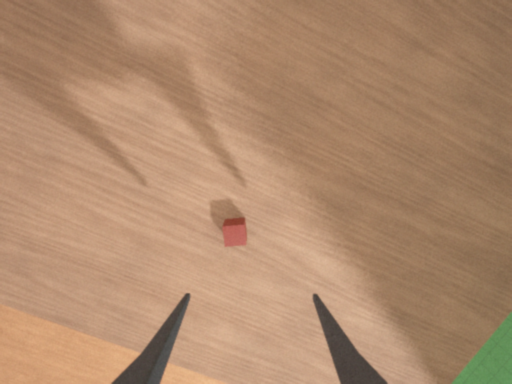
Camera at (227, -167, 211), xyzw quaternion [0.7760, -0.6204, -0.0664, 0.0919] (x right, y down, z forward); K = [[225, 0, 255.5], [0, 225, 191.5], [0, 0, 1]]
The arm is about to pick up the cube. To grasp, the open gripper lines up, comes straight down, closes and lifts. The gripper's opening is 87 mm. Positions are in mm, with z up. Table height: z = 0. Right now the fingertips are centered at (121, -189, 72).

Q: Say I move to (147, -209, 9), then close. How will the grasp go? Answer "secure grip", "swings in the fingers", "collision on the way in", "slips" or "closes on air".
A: collision on the way in

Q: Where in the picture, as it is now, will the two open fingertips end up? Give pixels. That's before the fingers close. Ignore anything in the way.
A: (232, 232) and (322, 233)

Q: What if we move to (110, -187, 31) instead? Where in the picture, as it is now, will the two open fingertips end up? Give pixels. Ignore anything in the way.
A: (198, 274) and (295, 274)

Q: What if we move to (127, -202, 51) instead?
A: (214, 274) and (323, 275)
